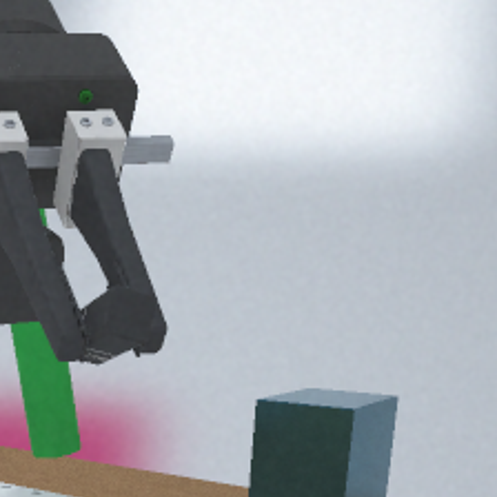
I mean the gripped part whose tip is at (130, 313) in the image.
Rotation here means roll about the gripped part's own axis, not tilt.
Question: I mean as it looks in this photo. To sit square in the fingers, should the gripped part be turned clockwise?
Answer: No
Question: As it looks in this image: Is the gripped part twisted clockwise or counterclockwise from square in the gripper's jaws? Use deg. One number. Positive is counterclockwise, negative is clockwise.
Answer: -19
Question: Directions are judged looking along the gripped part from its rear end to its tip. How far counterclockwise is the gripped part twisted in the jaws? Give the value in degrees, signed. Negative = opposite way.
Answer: 19
